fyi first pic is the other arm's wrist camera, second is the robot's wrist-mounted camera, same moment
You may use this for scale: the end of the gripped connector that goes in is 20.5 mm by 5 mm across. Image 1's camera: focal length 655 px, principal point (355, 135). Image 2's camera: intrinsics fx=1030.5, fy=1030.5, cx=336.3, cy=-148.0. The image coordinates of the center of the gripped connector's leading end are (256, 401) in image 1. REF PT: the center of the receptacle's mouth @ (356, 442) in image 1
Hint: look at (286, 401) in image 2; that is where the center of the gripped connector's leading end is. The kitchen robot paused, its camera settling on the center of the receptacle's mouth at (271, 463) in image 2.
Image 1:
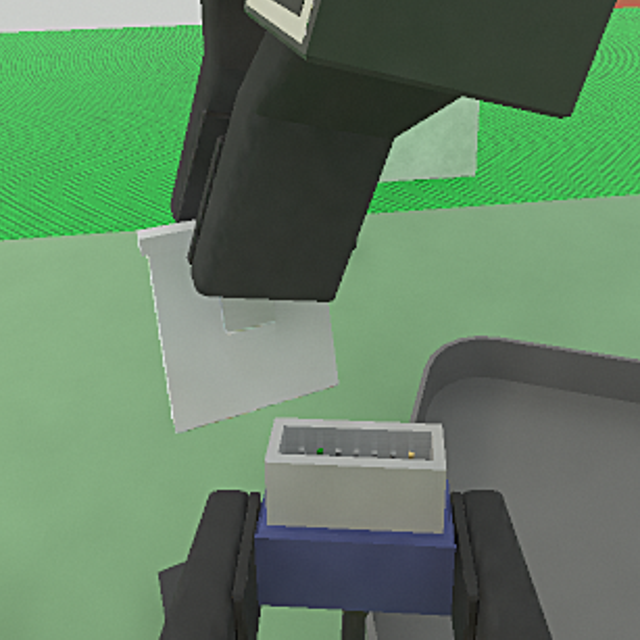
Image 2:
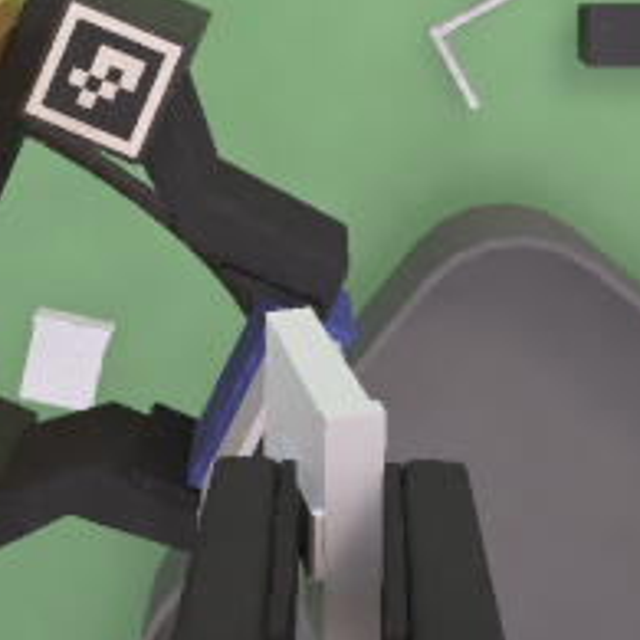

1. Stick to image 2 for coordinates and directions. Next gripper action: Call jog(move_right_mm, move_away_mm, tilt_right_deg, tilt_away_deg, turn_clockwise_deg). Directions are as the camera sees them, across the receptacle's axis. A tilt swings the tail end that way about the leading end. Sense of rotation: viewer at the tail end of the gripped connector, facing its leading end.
jog(-1.7, 13.0, -14, 2, 25)
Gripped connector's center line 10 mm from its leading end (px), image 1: (246, 325)
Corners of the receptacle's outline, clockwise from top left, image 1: (283, 425), (431, 431), (434, 460), (277, 453)
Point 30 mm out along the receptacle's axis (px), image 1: (357, 242)
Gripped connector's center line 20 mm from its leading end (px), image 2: (340, 513)
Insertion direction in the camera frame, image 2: [-0.06, -0.04, 1.00]
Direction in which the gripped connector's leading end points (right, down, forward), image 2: [-0.30, 0.00, 0.95]
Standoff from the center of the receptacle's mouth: 9.6 mm
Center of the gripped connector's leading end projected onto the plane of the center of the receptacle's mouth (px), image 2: (285, 355)
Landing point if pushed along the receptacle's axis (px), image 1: (259, 462)

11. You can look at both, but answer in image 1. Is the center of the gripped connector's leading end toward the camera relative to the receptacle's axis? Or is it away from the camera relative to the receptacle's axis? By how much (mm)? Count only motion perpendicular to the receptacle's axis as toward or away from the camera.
Toward, 2.6 mm

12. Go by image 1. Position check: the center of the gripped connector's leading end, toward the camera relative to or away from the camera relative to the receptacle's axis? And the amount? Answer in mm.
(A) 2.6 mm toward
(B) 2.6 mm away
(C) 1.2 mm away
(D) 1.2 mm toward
A
